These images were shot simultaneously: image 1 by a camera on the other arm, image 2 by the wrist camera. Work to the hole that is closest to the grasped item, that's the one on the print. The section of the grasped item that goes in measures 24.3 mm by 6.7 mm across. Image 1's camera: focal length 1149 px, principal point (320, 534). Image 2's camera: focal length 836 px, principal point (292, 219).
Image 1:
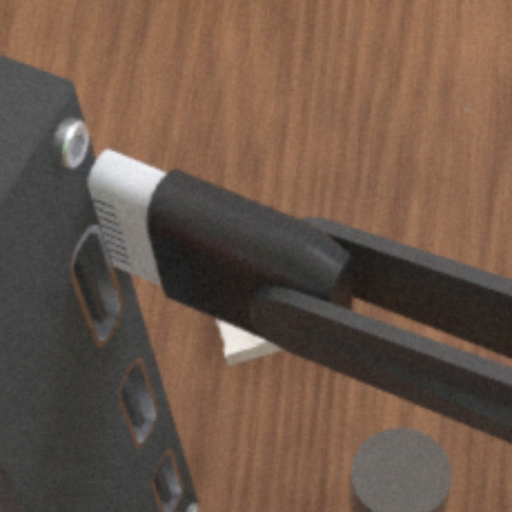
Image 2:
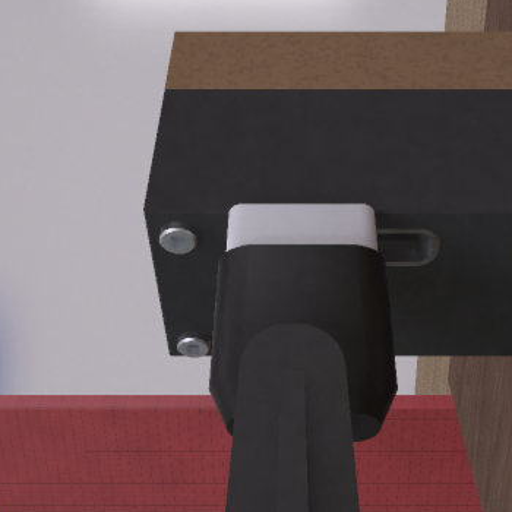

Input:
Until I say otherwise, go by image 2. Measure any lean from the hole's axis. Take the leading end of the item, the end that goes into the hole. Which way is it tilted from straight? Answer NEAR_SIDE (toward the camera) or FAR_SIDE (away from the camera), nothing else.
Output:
NEAR_SIDE

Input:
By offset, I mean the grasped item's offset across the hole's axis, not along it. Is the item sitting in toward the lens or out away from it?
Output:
in

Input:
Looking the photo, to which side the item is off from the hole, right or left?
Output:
Left

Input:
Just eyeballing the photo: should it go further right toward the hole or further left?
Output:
It should go further right.
